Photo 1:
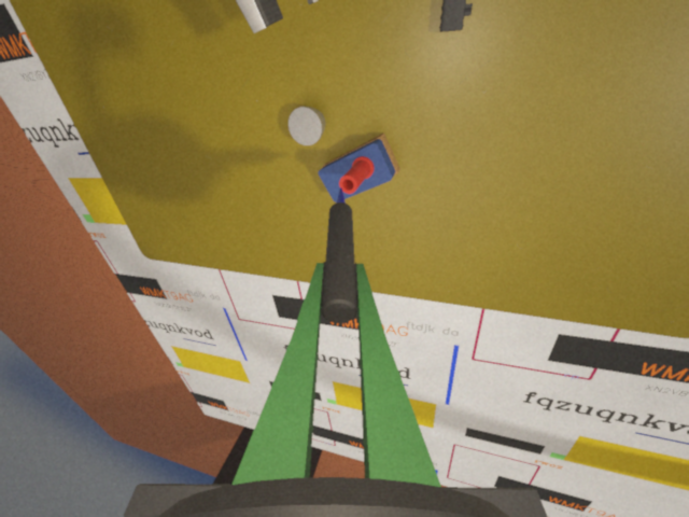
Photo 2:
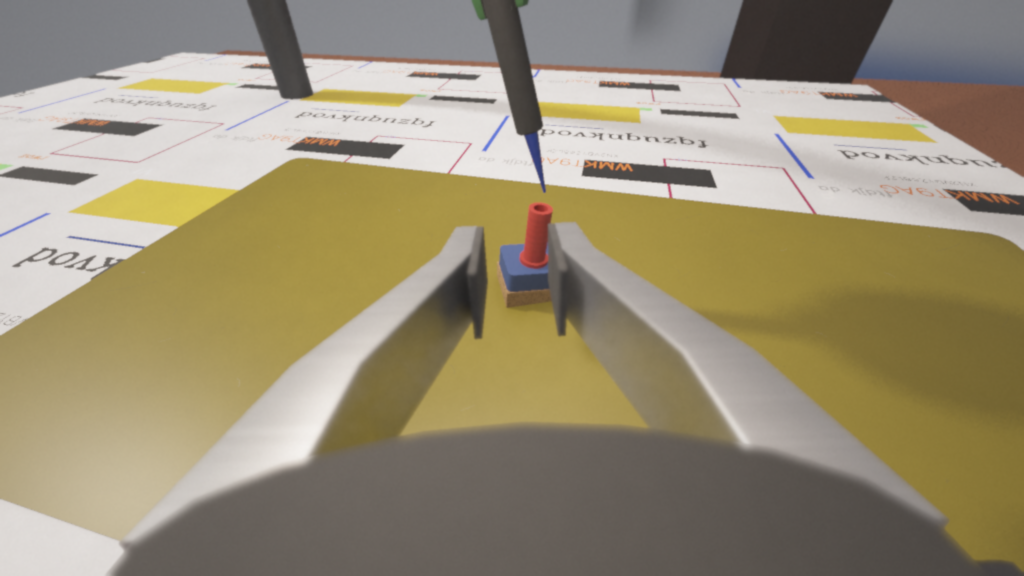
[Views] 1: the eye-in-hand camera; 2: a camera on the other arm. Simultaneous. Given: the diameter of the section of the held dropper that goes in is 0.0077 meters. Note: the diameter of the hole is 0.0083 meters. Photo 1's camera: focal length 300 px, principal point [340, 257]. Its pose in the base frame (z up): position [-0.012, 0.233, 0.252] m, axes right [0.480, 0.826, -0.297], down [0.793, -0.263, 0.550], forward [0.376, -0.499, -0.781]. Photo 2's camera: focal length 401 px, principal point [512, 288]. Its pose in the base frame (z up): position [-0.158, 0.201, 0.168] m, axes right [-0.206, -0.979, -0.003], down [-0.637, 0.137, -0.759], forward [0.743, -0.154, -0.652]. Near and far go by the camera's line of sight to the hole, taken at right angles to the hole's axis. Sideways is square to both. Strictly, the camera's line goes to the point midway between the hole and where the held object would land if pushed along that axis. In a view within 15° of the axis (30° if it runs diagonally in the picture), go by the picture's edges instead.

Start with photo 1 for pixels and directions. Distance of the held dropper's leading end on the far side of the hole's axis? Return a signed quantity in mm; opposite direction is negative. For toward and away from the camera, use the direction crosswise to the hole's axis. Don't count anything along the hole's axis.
0
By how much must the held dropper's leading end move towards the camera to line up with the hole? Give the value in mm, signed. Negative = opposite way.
0
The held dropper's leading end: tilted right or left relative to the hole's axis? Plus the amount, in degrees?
left, 17 degrees
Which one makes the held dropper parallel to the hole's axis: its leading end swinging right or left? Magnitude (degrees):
right, 17 degrees
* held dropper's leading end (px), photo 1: [341, 188]
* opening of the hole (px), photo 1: [348, 184]
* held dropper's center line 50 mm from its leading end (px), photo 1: [340, 228]
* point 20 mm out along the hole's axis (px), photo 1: [337, 196]
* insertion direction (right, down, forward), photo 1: [0.36, -0.57, 0.74]
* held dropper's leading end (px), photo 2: [544, 192]
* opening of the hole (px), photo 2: [540, 208]
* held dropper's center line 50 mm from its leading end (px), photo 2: [520, 91]
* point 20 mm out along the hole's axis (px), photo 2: [545, 173]
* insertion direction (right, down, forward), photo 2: [-0.08, 0.77, 0.64]
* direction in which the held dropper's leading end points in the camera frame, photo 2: [0.26, 0.81, 0.52]
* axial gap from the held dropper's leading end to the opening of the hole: 10 mm
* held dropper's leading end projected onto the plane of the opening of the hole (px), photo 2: [542, 209]
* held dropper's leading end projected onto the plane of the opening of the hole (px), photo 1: [346, 182]
